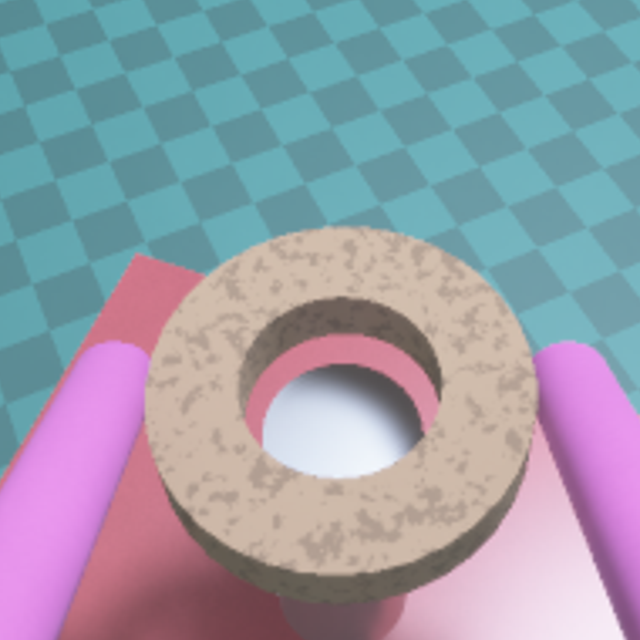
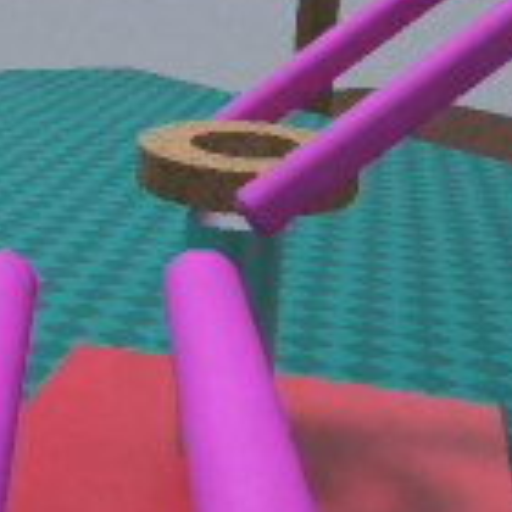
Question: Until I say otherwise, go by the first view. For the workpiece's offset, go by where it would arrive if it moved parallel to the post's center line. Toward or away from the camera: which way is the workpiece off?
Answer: Toward the camera

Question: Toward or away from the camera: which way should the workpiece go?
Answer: Away from the camera

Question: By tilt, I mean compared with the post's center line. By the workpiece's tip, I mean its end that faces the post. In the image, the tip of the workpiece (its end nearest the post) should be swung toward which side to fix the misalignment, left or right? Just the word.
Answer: left

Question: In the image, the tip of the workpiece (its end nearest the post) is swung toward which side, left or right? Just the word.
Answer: right

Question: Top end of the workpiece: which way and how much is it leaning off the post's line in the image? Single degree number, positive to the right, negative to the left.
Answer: -2°
